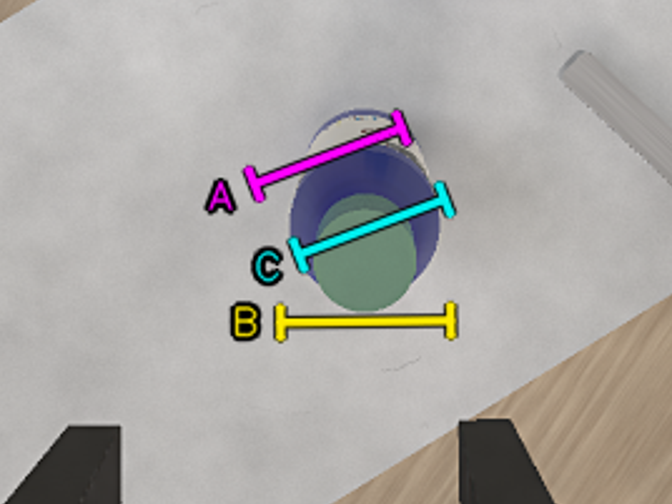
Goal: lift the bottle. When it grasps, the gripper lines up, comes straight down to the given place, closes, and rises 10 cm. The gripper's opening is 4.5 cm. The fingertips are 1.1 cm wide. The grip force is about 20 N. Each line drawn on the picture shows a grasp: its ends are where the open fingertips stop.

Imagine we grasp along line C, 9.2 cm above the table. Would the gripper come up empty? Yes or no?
No
